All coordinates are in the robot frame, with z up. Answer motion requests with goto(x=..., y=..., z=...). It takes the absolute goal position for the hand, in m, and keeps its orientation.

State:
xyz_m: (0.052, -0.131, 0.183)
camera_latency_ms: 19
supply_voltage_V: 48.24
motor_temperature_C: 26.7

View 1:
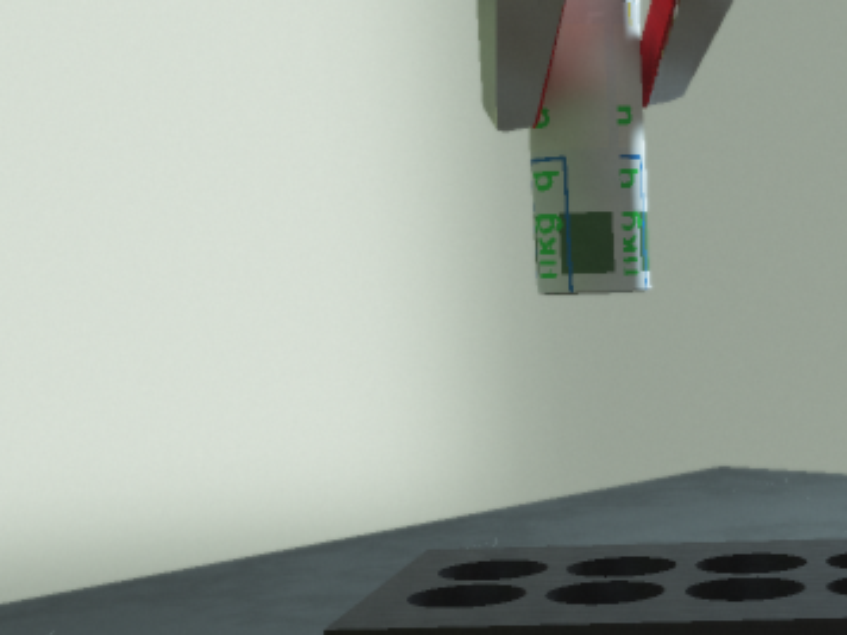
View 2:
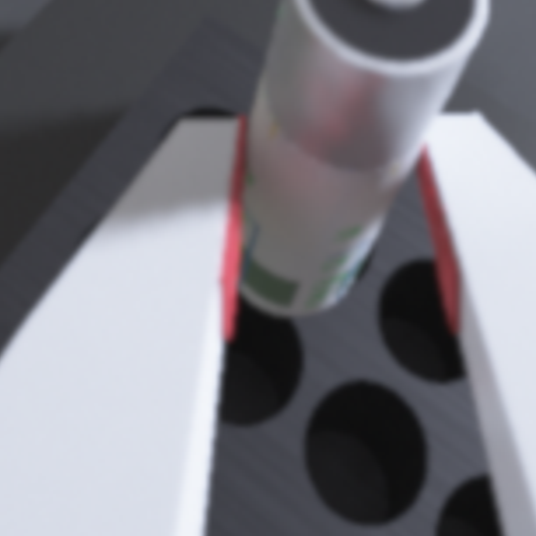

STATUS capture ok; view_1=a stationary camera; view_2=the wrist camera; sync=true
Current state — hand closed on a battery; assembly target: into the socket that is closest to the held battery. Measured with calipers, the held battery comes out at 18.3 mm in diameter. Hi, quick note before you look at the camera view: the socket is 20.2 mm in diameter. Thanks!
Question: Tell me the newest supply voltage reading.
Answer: 48.24 V
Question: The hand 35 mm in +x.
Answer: goto(x=0.087, y=-0.131, z=0.183)
